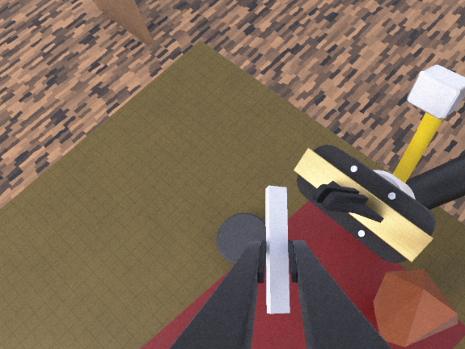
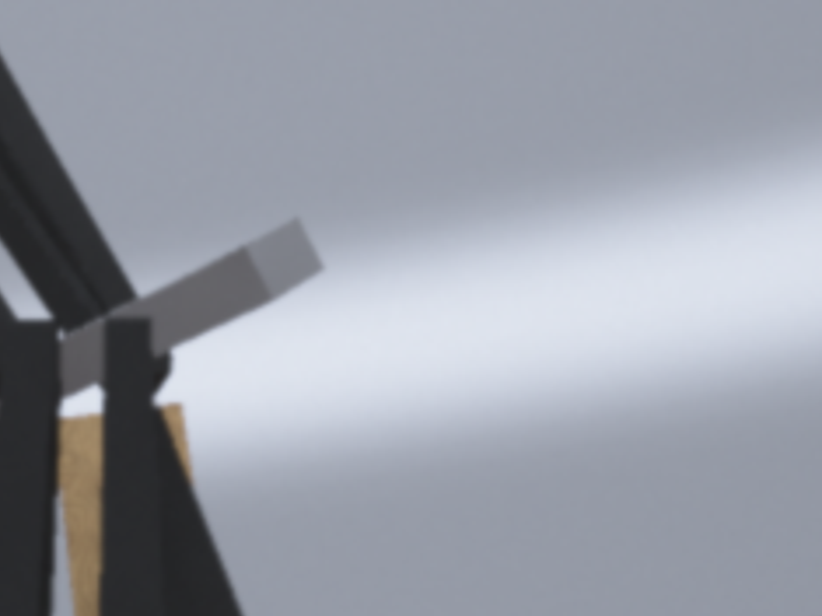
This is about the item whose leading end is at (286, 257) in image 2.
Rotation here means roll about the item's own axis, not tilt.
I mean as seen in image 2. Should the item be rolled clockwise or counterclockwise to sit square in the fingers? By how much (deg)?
Clockwise, 21 degrees
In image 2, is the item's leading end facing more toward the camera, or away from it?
Toward
